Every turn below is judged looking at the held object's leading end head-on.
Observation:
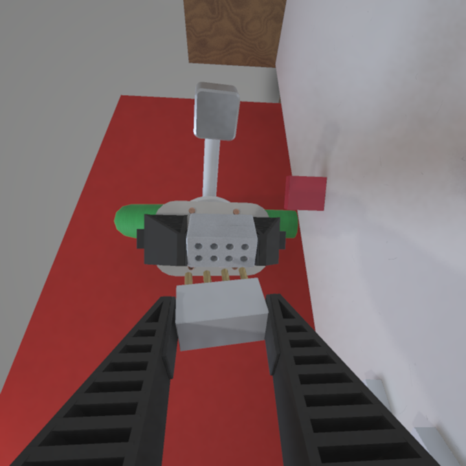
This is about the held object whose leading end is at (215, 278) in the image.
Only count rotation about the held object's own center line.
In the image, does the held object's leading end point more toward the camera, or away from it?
Away
